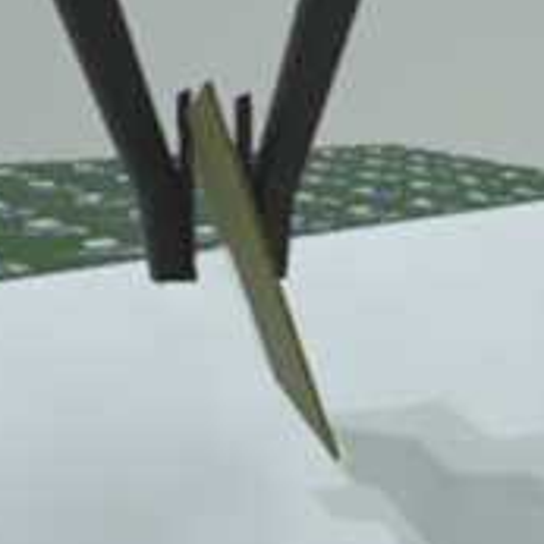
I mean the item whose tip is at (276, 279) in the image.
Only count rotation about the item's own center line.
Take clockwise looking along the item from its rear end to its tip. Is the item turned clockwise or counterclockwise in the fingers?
clockwise
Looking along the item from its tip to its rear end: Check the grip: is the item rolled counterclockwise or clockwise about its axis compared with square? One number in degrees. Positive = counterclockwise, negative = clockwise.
17
